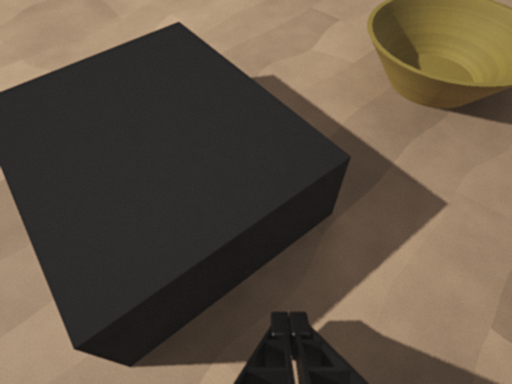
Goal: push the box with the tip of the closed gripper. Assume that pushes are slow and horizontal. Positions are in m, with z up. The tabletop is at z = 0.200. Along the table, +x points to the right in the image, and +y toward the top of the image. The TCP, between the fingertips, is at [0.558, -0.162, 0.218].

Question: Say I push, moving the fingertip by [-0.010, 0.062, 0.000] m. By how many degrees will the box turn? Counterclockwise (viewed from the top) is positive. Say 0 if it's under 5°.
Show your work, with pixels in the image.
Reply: The push goes from [288, 324] to [262, 203].
In the image, it goes mostly up.
The center of mass is at [159, 159]. Projected to the push's height, it's at [163, 168].
The push's line passes right of the center of mass.
Pushing up, right of the center of mass, turns it counterclockwise.
Answer: 12
